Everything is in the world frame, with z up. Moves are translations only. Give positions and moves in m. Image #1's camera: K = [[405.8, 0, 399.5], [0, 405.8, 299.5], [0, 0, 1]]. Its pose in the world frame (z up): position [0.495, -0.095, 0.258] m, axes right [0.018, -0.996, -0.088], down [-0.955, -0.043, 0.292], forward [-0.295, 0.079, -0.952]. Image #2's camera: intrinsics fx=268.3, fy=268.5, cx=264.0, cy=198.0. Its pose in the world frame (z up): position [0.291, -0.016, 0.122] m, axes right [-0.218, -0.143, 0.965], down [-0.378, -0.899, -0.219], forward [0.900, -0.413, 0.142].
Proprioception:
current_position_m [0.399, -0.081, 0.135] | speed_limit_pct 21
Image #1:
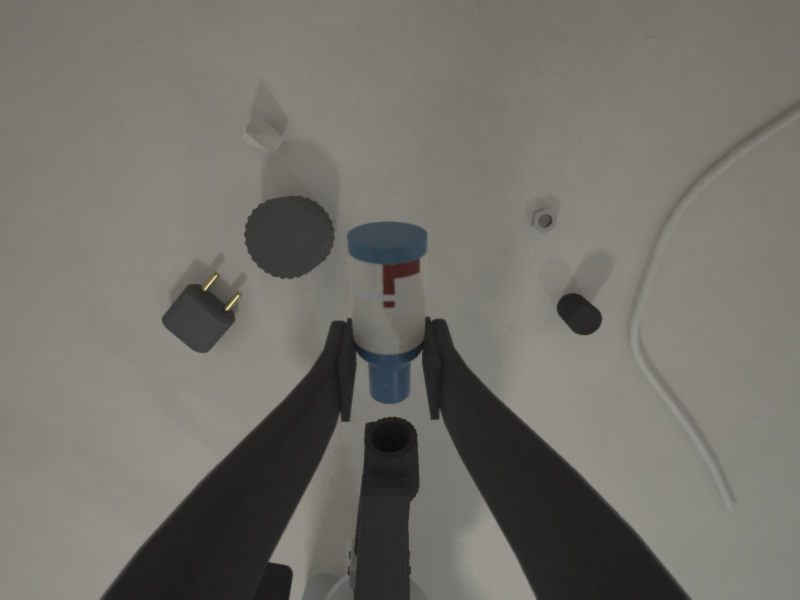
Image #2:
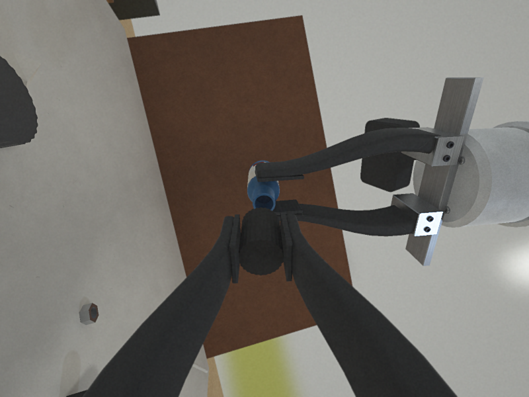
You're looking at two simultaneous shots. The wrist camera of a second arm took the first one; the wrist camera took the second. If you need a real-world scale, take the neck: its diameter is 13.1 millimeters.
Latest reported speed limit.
21%
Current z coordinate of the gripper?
0.135 m
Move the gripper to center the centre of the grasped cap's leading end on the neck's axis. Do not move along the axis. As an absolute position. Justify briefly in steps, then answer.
Now at [0.399, -0.081, 0.135]
Move by [0.000, 0.000, 0.002]
x: 0.399 + 0.000 = 0.399
y: -0.081 + 0.000 = -0.081
z: 0.135 + 0.002 = 0.137
=> [0.399, -0.081, 0.137]
